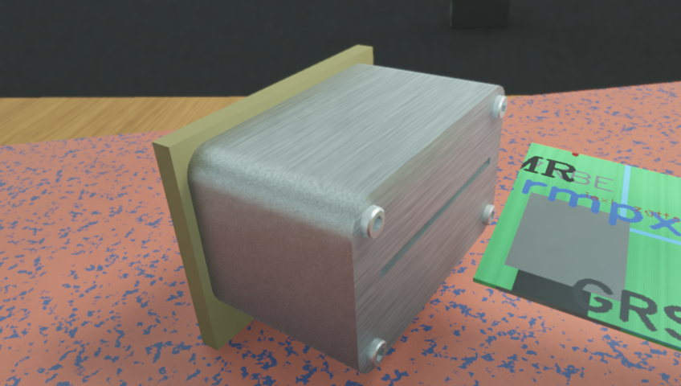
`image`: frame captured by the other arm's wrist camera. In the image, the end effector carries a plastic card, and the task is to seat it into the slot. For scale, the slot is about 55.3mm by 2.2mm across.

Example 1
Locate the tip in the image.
[507, 199]
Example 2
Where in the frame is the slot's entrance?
[443, 209]
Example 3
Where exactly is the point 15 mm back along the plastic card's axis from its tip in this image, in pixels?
[584, 221]
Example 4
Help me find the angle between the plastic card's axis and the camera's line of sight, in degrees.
86
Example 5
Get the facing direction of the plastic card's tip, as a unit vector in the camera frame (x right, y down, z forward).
[-0.90, -0.28, 0.35]
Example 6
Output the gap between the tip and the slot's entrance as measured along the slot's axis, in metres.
0.015
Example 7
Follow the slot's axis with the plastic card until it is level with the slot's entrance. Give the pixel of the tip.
[441, 181]
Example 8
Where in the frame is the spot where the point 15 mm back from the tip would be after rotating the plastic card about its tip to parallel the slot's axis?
[583, 220]
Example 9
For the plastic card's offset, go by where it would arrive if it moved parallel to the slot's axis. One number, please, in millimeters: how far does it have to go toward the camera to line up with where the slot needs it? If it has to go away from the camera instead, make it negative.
-6 mm
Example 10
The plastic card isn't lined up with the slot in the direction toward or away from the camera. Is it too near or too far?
Too near
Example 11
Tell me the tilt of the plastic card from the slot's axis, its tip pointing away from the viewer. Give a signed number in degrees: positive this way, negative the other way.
-11
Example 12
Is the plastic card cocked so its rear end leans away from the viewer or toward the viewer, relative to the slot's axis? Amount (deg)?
11° away
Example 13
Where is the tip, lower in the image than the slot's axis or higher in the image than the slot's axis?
Higher
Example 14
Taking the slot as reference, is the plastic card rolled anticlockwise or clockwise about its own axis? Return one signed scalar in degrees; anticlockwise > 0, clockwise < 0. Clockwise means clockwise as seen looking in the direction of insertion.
0
